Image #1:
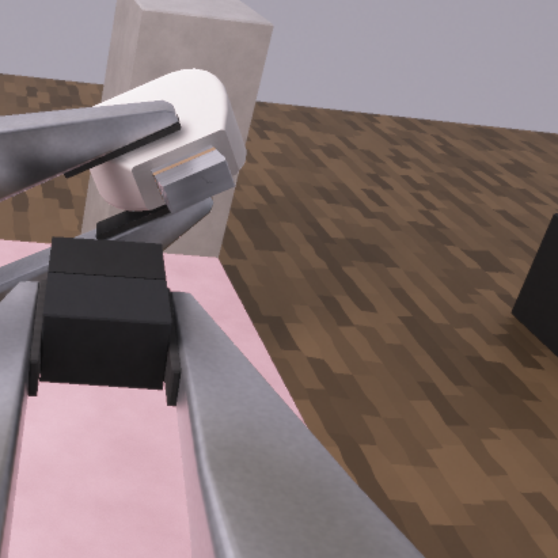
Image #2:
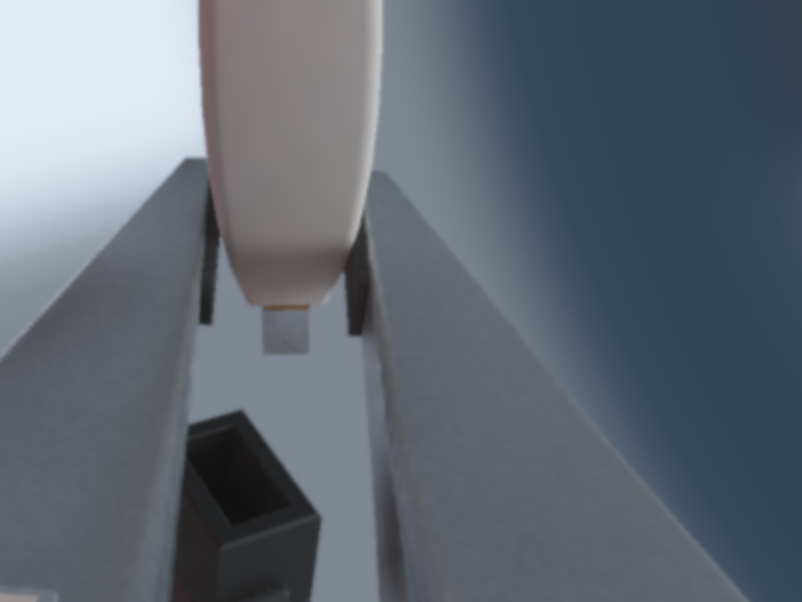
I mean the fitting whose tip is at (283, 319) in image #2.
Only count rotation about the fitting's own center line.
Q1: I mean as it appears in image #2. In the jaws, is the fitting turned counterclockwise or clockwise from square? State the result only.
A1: Counterclockwise
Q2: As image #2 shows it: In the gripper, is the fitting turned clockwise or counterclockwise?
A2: Counterclockwise
